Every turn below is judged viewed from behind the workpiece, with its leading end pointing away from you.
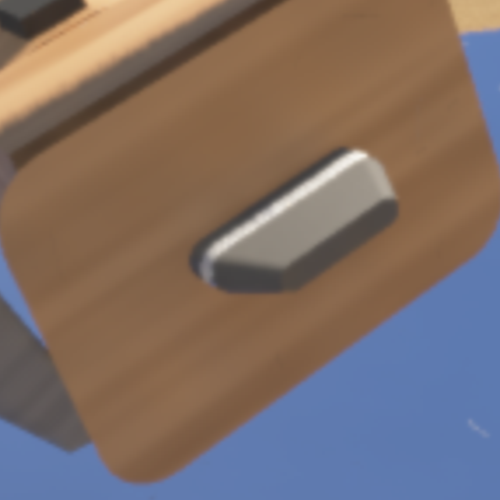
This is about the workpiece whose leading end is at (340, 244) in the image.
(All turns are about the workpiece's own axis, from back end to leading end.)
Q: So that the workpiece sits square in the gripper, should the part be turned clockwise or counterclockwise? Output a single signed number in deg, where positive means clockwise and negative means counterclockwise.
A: 12
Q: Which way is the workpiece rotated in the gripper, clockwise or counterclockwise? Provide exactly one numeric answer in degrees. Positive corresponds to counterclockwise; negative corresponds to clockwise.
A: 12
